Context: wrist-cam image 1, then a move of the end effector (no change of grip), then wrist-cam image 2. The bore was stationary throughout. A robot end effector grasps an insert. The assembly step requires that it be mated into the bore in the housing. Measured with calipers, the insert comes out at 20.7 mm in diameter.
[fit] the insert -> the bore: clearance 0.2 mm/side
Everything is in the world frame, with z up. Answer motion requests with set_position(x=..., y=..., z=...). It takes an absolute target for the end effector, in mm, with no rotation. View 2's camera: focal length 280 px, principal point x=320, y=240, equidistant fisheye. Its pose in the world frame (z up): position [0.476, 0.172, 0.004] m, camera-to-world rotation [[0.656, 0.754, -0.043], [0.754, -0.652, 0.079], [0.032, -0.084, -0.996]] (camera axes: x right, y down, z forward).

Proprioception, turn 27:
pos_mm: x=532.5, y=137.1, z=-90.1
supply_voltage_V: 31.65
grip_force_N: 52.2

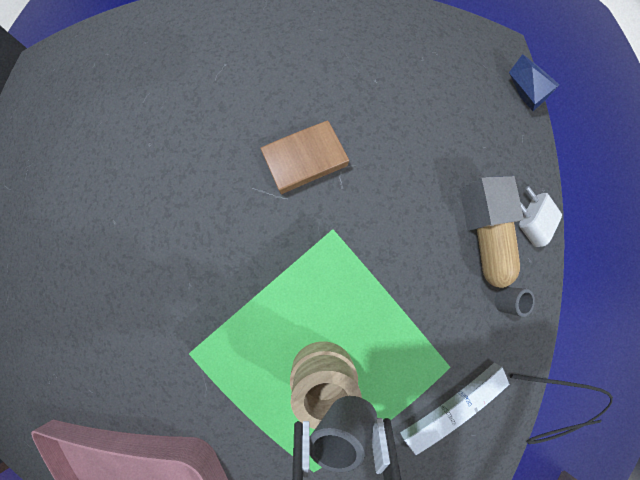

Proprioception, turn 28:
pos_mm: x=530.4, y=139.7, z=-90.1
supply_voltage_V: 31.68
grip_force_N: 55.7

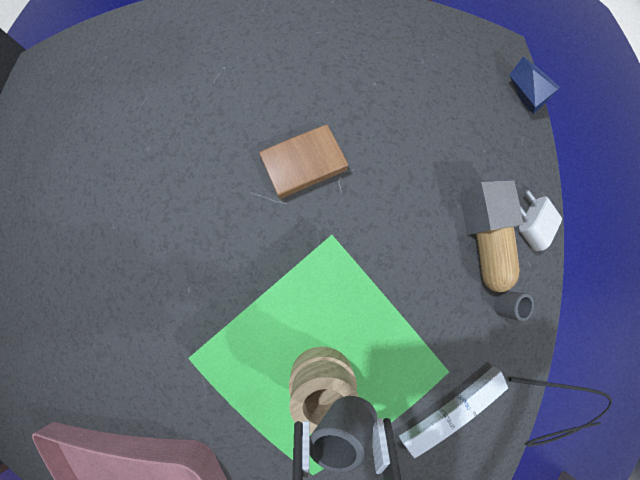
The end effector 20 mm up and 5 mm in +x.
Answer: set_position(x=535.4, y=139.7, z=-70.1)
